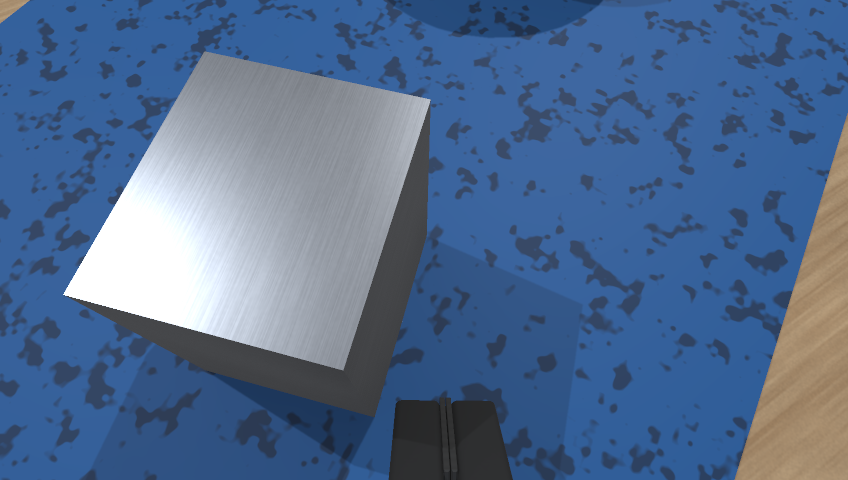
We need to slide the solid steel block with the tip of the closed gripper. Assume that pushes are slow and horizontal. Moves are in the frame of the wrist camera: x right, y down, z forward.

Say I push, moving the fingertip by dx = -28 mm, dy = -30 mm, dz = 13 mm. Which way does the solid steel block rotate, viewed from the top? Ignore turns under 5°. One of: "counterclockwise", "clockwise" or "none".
clockwise

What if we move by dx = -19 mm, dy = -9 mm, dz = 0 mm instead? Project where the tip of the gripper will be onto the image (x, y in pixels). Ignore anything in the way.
(357, 401)

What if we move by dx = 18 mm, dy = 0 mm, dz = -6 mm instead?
(529, 449)
